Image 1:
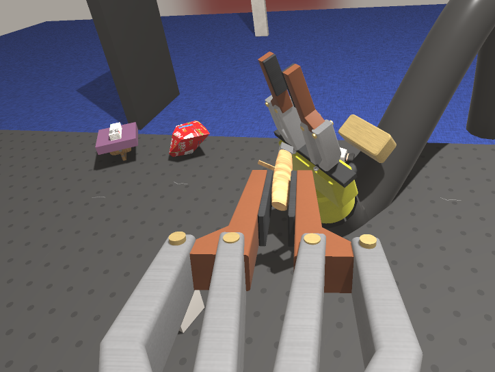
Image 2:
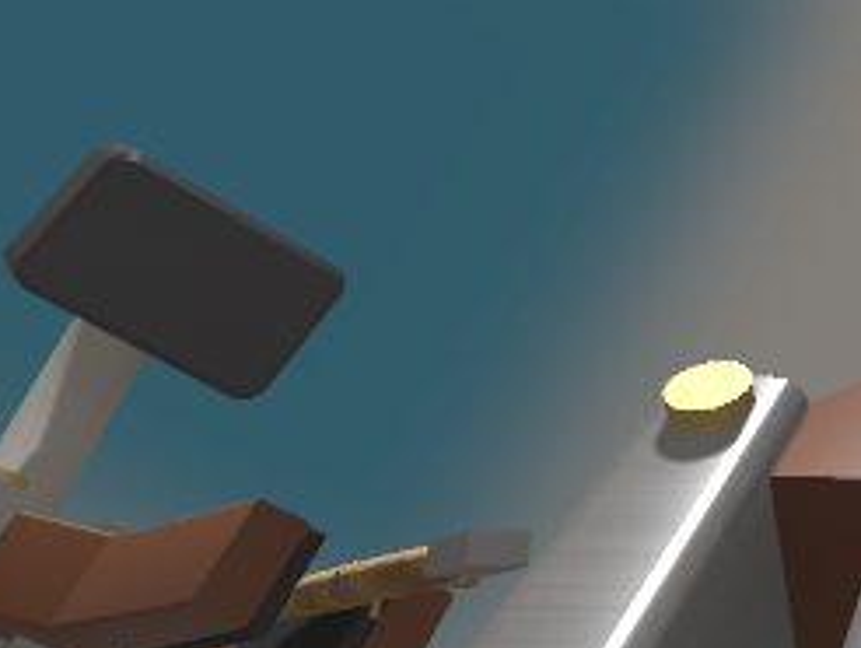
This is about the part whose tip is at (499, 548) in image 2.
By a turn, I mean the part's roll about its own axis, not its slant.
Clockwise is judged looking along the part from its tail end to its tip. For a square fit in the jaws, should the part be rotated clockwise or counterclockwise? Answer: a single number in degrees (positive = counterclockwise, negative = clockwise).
25.2

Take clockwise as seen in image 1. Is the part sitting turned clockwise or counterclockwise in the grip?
clockwise

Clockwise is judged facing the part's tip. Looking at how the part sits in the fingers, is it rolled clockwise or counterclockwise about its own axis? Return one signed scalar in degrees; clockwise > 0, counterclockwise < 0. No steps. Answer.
-25.2

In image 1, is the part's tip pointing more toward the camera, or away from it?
away
